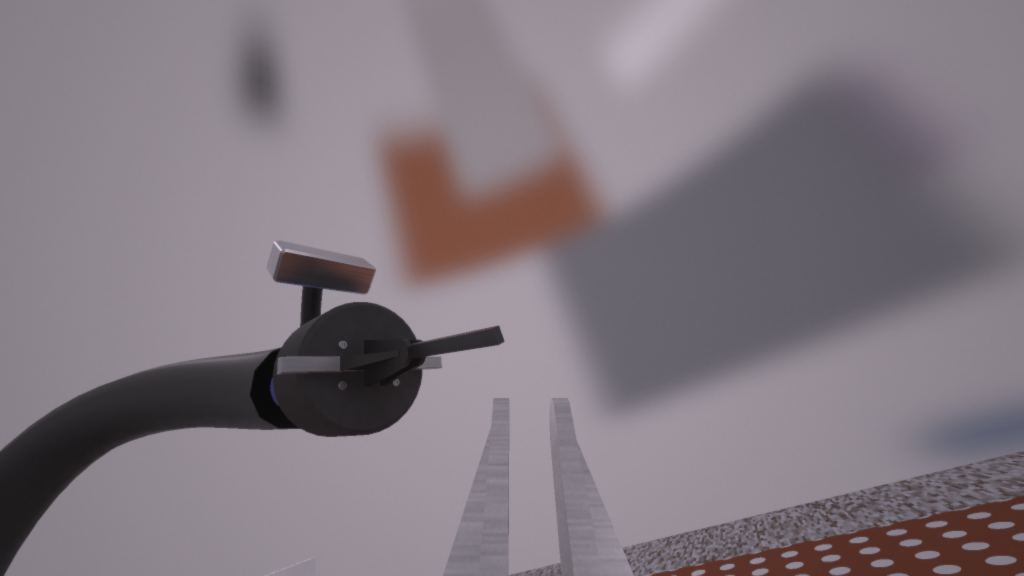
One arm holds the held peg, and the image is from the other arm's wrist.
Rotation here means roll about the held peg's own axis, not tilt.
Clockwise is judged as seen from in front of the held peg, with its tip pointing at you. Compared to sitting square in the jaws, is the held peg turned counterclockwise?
yes

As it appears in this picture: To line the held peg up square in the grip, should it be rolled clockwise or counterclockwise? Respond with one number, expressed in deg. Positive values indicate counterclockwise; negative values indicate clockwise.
-22
